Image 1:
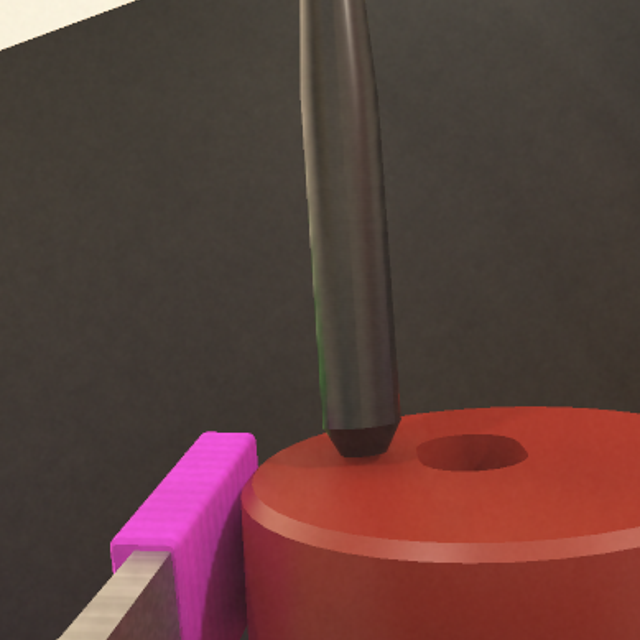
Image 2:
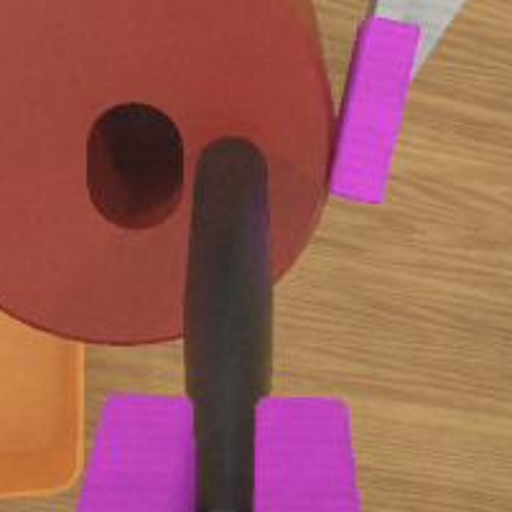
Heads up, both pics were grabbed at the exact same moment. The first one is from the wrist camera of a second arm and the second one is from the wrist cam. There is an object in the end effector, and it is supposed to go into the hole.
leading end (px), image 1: (363, 451)
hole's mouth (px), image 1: (470, 451)
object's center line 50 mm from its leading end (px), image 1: (338, 79)
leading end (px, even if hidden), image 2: (231, 176)
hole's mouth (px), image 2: (135, 167)
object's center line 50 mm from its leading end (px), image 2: (228, 342)
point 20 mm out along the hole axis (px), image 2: (120, 208)
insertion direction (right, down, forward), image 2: [0.08, -0.24, 0.97]
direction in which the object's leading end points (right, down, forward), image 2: [0.06, -0.32, 0.94]
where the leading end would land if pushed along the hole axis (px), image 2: (231, 174)
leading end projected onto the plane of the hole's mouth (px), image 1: (364, 457)
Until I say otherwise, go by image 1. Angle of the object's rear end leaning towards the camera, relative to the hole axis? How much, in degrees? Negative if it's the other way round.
-5
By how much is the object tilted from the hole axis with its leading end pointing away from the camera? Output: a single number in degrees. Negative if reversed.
-5
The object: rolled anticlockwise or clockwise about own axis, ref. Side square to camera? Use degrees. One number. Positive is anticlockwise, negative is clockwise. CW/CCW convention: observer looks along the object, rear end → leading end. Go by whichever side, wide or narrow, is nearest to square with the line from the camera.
0
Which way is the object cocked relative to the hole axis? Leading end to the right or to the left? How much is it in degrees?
right, 1°
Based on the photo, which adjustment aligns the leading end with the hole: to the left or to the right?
right
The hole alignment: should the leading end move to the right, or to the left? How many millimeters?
right, 14 mm
